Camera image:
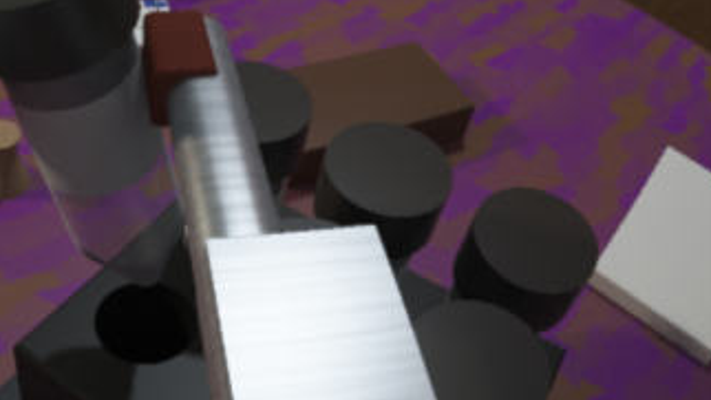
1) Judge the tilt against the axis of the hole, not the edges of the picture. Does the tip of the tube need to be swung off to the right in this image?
No.
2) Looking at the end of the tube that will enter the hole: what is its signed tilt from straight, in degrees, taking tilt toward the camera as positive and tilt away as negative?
-3°
